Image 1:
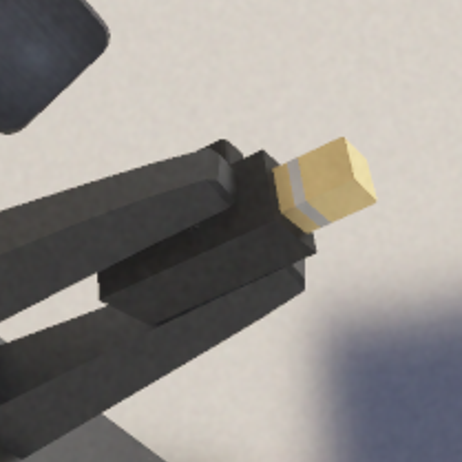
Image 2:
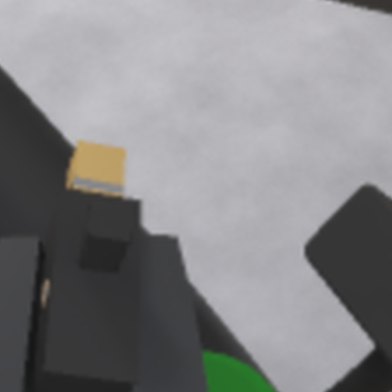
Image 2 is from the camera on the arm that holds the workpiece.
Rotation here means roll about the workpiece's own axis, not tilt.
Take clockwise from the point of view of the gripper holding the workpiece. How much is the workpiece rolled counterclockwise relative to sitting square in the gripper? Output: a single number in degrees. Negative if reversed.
-16
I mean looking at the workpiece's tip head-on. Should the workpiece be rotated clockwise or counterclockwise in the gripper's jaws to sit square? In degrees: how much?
clockwise, 16°
